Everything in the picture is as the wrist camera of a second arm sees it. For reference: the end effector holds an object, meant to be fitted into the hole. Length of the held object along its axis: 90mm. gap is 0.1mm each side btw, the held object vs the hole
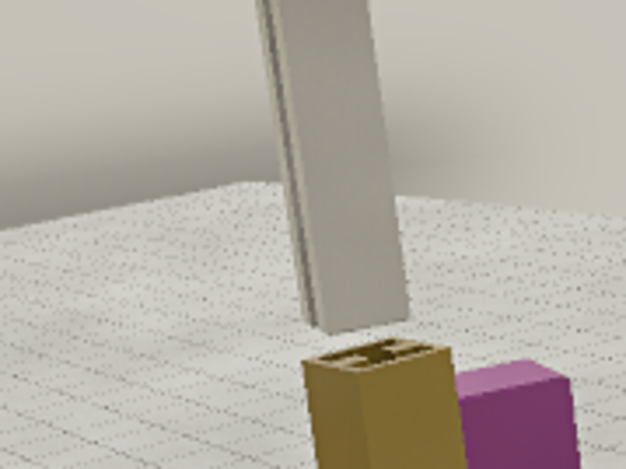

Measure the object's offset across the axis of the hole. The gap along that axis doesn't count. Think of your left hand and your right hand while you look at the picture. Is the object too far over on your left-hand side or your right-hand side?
It's too far over on the left-hand side.

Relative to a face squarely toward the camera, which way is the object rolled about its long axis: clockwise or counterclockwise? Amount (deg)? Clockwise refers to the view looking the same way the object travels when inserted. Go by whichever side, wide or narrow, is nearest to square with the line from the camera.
counterclockwise, 16 deg

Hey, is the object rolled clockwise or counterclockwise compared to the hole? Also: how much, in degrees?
clockwise, 14 deg
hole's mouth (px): (375, 353)
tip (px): (356, 322)
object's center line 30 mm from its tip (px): (322, 84)
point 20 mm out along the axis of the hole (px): (353, 198)
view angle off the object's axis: 79 deg
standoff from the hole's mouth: 4 mm
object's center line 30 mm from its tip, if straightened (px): (322, 84)
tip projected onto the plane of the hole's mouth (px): (361, 356)
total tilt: 0 deg
